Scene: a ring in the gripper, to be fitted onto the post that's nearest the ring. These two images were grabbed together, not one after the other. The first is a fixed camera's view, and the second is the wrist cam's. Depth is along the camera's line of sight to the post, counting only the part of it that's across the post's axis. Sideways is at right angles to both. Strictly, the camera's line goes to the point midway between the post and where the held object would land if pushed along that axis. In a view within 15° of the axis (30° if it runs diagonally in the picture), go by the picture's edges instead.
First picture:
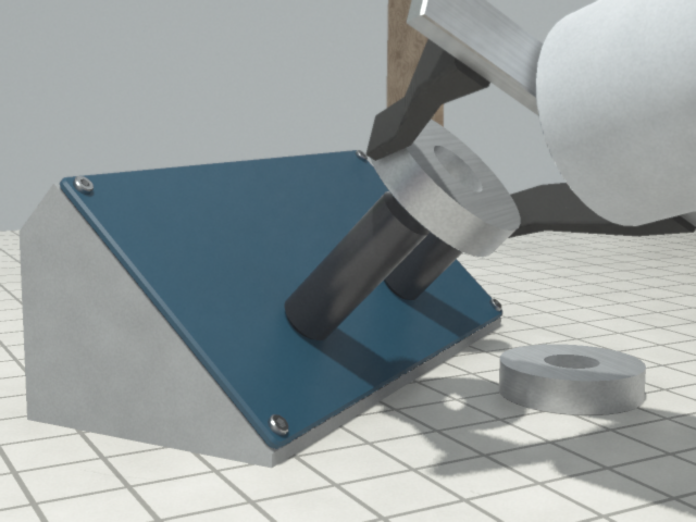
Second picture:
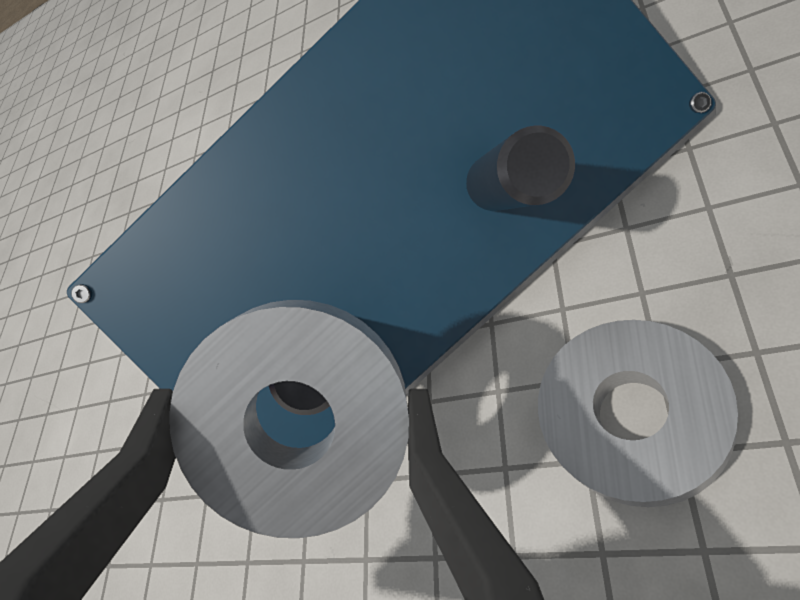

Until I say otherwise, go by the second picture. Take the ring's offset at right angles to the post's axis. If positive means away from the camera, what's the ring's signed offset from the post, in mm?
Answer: +3.5 mm

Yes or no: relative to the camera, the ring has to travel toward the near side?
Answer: Yes

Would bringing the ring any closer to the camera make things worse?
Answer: No
